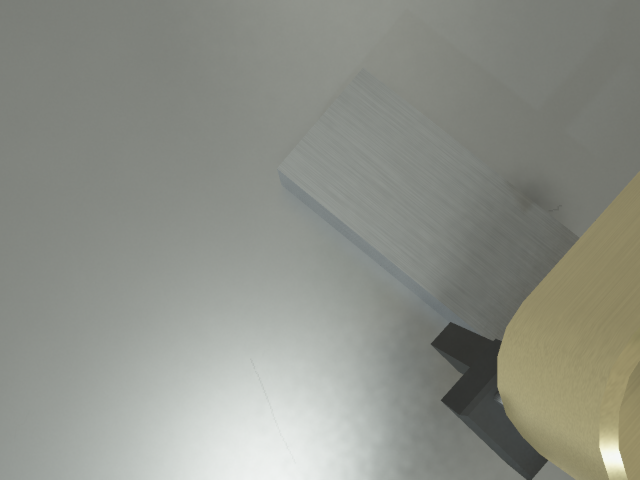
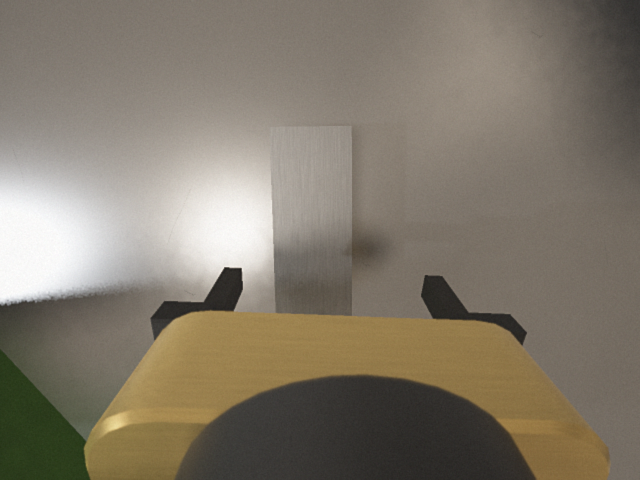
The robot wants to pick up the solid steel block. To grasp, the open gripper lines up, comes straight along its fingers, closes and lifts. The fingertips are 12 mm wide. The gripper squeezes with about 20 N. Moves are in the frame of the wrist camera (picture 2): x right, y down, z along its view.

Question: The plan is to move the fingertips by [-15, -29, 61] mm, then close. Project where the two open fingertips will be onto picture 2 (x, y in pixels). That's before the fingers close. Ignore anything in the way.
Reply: [241, 224] and [371, 230]

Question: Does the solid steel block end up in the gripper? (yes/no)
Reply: yes

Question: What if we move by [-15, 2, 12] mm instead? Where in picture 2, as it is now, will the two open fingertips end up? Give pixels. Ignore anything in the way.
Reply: [219, 279] and [387, 286]

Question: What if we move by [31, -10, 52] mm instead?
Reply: [309, 254] and [444, 259]
